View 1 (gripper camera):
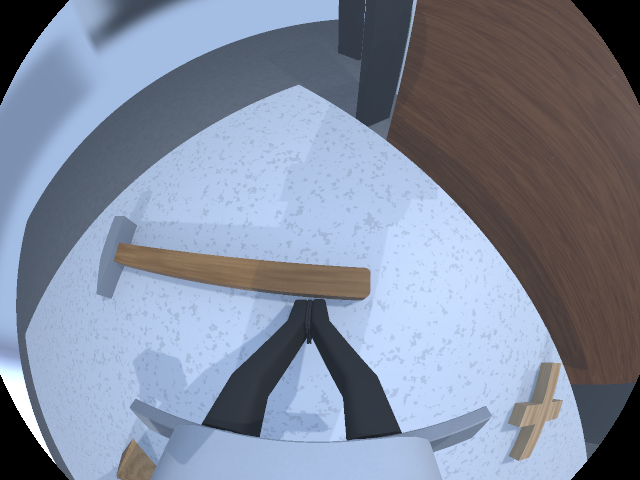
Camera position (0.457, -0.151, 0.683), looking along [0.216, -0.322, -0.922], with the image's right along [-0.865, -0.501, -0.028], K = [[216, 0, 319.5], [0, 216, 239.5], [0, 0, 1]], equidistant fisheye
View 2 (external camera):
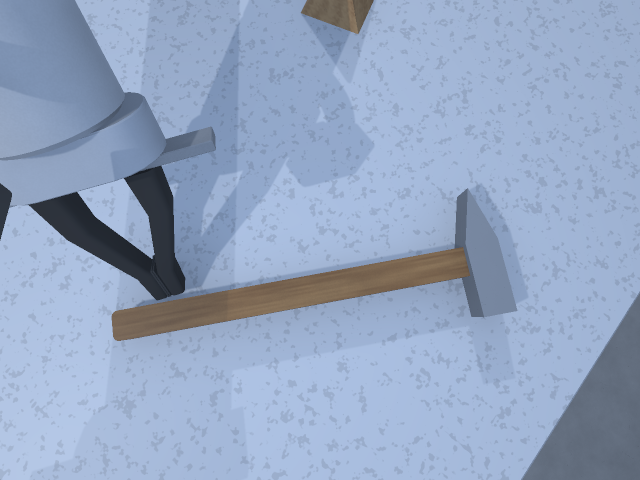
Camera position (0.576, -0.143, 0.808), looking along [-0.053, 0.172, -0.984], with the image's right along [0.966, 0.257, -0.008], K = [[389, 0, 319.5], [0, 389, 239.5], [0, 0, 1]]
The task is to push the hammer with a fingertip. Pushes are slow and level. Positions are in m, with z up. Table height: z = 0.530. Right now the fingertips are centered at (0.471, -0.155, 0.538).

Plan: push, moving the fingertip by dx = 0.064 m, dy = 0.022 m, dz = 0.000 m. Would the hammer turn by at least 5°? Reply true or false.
false

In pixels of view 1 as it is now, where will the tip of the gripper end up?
(220, 287)

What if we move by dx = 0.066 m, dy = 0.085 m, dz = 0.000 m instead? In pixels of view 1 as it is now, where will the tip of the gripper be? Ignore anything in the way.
(180, 351)

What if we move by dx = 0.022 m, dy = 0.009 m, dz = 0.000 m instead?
(275, 303)

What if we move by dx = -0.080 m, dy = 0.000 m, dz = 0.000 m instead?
(412, 361)

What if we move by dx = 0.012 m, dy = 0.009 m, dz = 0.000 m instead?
(287, 311)
